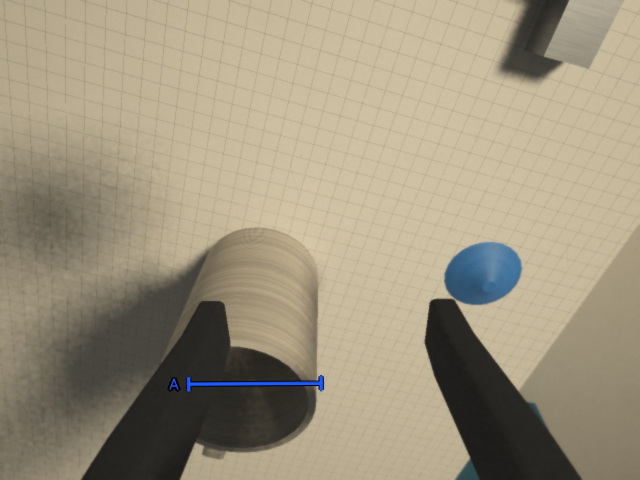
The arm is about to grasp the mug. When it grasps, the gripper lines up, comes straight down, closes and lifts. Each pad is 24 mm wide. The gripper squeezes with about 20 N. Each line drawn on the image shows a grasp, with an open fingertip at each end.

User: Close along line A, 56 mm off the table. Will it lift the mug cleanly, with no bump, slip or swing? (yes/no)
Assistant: yes
